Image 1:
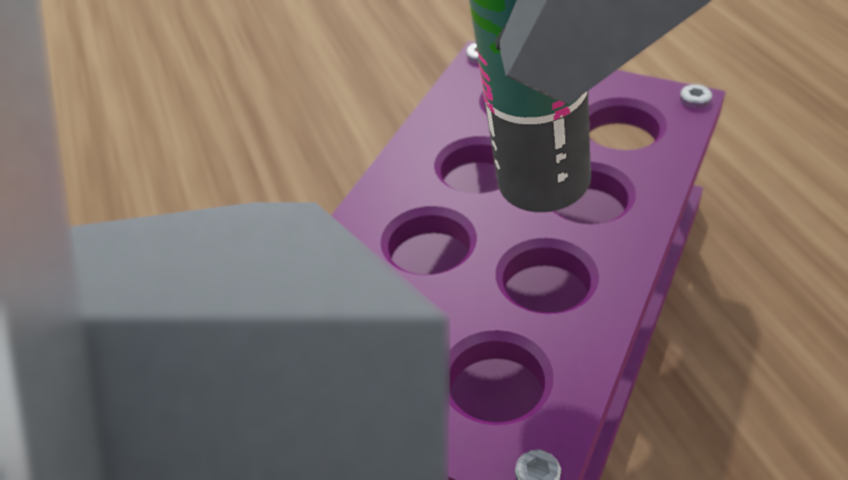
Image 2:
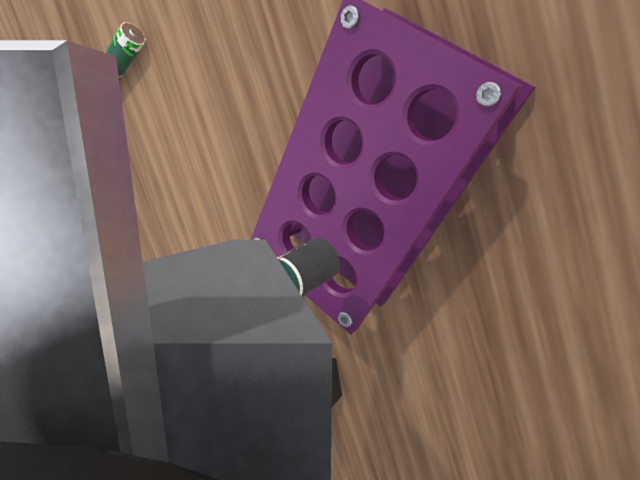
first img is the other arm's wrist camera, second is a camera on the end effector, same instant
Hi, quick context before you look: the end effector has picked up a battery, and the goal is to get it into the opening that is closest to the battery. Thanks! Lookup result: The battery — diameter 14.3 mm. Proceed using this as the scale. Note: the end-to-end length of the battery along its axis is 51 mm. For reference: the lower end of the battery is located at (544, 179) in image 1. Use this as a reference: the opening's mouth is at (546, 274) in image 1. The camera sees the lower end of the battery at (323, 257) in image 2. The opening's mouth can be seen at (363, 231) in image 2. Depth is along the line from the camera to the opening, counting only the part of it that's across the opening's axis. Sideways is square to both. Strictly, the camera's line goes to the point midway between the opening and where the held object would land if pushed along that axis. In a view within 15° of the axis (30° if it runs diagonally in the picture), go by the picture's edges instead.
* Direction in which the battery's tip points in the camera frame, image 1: [0.18, 0.63, 0.75]
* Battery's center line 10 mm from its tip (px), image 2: (303, 269)
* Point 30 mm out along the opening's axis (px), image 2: (318, 256)
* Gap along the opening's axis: 25.0 mm
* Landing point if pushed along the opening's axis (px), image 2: (359, 237)
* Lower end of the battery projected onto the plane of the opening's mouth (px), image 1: (539, 285)

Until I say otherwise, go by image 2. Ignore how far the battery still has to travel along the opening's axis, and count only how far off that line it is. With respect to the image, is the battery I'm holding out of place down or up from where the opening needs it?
down

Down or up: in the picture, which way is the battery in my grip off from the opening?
down

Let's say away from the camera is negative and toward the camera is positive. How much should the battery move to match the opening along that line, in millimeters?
+2.8 mm

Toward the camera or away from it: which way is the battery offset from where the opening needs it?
Away

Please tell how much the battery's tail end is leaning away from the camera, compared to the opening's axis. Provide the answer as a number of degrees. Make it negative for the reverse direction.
7
